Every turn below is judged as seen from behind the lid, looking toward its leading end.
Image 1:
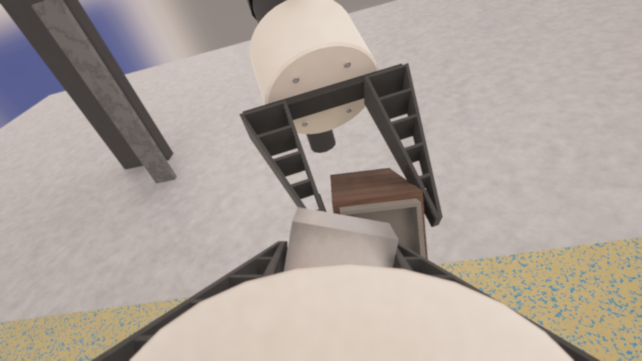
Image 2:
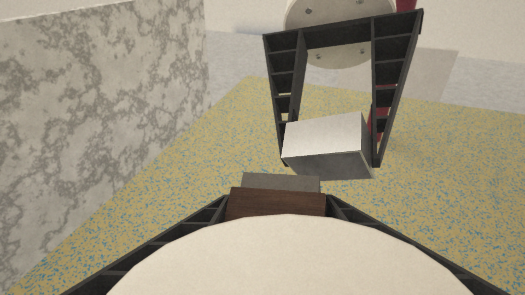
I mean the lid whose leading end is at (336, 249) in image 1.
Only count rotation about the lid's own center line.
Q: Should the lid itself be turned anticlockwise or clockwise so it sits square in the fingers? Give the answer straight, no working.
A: anticlockwise
